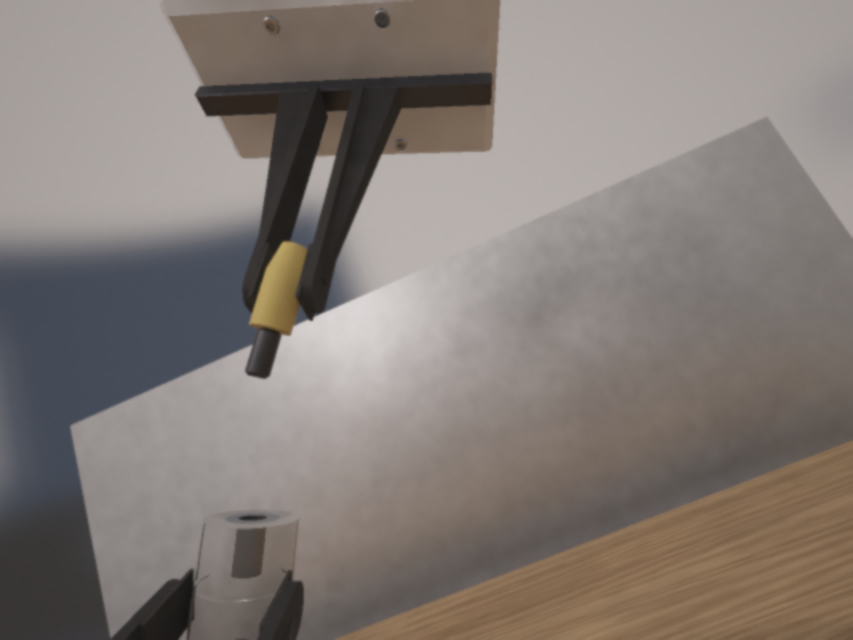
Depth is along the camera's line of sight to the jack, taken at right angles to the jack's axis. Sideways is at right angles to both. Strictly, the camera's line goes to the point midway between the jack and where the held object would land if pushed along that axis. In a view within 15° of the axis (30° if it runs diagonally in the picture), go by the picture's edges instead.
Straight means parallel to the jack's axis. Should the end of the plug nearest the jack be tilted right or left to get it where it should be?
right

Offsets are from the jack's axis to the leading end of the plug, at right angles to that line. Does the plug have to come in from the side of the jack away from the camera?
No

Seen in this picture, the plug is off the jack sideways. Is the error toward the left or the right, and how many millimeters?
Toward the left, 2.8 mm
